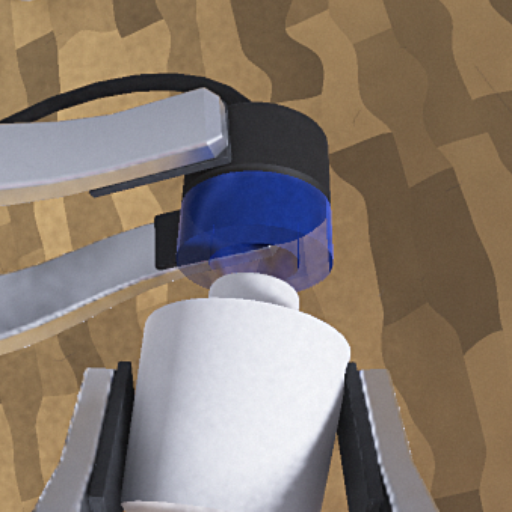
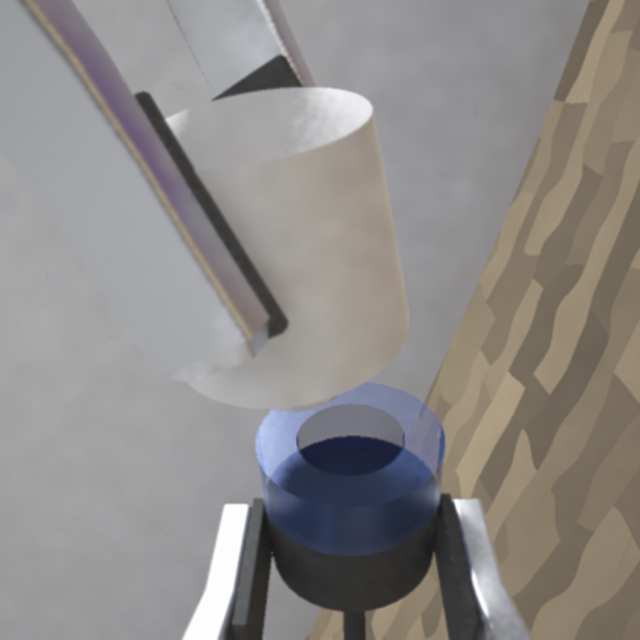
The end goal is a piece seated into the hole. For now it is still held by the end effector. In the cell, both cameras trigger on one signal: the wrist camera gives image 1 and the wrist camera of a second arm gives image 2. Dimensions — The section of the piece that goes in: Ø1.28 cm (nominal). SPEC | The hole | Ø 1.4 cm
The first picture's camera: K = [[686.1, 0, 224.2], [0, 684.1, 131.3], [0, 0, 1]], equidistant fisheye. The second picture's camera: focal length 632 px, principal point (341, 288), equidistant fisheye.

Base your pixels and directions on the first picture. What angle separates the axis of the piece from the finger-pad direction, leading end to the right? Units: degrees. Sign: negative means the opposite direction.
+8

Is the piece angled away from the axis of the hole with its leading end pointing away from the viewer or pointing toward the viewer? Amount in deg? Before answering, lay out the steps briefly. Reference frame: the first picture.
Leading end at (254, 294)
30 mm back along its center line: (221, 501)
If it were straight, that would be at (246, 506)
The difference has a component of 1.7 px toward the viewer
At about 0.98 px/mm, that's 1.7 / 0.98 = 1.7 mm
Its rear end leans asin(1.7 / 30) = 3° that way, so its leading end points away from the viewer
=> 3° away

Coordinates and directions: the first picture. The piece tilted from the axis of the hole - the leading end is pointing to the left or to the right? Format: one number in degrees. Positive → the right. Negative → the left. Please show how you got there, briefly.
Leading end at (254, 294)
30 mm back along its center line: (221, 501)
If it were straight, that would be at (246, 506)
The difference has a component of 25.7 px to the left
At about 8.15 px/mm, that's 25.7 / 8.15 = 3.2 mm
Its rear end leans asin(3.2 / 30) = 6° that way, so its leading end points to the right
=> +6

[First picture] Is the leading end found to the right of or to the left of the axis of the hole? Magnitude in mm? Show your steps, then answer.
Leading end at (254, 294), hole at (254, 264)
Gap along the axis ≈ 8.1 mm
Pushed straight in, it lands at (256, 244)
Its miss has a component of 1.4 px to the right
Scale that way ≈ 6.62 px/mm
Offset = 1.4 / 6.62 = 0.2 mm
=> 0.2 mm right

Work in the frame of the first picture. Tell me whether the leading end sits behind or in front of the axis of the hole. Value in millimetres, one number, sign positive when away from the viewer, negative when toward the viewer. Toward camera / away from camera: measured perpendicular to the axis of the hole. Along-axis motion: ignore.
-6.5

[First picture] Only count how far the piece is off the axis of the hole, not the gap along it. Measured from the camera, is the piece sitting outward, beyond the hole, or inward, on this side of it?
Inward

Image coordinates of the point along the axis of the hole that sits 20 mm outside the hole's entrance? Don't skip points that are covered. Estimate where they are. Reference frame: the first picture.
(249, 387)

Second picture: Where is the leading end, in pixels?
(299, 378)

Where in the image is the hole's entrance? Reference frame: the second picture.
(350, 437)

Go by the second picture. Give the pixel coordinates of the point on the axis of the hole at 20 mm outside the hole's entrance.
(347, 302)

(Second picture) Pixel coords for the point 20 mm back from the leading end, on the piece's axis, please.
(272, 237)

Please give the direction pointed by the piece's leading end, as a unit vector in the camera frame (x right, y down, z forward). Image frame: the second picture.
[0.11, 0.83, 0.54]

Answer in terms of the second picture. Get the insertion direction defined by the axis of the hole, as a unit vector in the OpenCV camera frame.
[0.03, 0.88, 0.47]

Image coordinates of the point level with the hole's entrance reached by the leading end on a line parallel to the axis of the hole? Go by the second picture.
(303, 427)

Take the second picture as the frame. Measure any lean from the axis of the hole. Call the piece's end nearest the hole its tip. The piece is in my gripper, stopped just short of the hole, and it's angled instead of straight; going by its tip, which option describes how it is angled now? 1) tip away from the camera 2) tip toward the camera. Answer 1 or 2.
1
